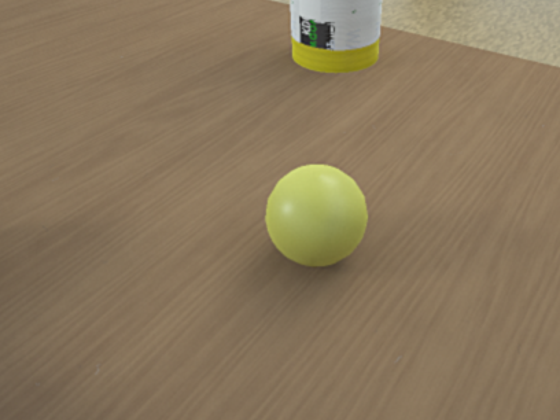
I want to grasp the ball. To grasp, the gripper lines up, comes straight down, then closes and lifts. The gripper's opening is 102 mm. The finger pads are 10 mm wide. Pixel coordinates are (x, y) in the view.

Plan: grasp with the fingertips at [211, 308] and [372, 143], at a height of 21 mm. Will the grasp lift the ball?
Yes.
